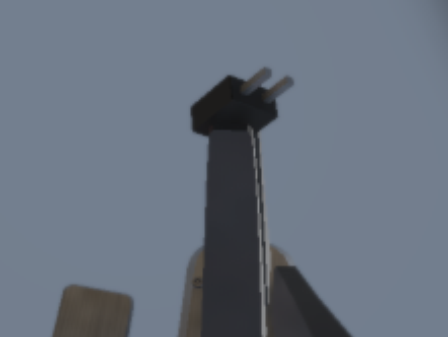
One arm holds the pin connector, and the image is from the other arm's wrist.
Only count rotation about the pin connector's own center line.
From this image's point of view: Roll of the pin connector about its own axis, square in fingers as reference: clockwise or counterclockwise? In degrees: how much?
counterclockwise, 13°
